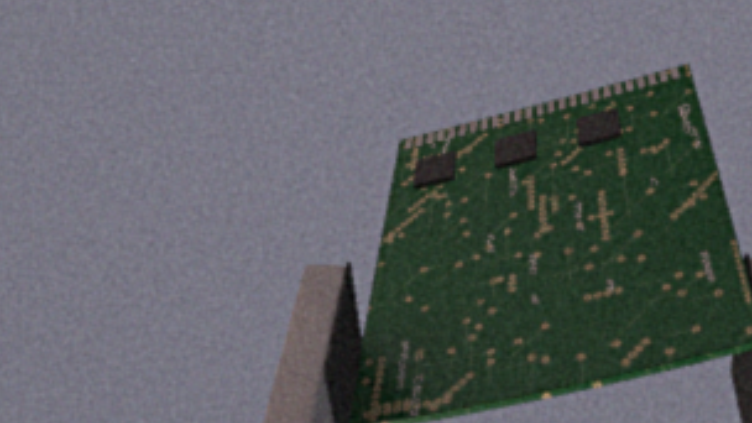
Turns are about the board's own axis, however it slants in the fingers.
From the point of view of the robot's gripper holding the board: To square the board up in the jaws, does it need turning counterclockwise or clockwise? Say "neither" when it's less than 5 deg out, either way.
clockwise
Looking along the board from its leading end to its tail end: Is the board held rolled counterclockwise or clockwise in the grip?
clockwise
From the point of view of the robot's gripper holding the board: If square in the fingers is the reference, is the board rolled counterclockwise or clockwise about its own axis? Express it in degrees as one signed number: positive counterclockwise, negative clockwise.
16
